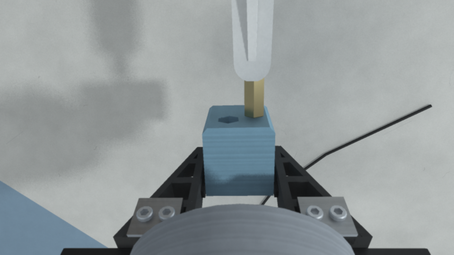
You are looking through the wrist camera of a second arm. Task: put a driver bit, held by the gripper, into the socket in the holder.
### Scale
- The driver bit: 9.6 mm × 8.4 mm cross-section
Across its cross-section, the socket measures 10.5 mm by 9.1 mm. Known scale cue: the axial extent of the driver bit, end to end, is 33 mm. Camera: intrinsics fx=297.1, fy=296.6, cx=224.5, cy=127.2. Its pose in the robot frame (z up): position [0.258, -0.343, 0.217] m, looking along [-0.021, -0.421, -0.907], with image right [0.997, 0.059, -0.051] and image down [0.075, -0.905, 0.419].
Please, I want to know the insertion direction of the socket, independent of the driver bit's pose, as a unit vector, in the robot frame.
[0.09, -0.99, 0.07]

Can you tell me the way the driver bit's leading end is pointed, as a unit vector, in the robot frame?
[0.09, -0.99, 0.07]

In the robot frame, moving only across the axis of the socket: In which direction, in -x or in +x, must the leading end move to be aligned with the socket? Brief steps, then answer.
Move right ≈ -11.6 mm, along [1.00, 0.09, -0.01]
Move away from the camera ≈ -0.3 mm, along [0.00, -0.07, -1.00]
x: -11.6 × 1.0 + -0.3 × 0.0 = -11.6 mm
Answer: -x

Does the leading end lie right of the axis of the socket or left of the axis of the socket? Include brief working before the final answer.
Leading end at (254, 115), socket at (228, 119)
Gap along the axis ≈ 1.7 mm
Pushed straight in, it lands at (254, 118)
Its miss has a component of 25.9 px right
Scale that way ≈ 2.24 px/mm
Offset = 25.9 / 2.24 = 11.6 mm
Answer: right

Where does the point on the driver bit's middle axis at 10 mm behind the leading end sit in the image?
(254, 93)

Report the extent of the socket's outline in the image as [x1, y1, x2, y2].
[217, 115, 238, 123]

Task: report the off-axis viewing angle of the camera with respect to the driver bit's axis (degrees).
71 degrees

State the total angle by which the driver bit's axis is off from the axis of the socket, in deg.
0 degrees
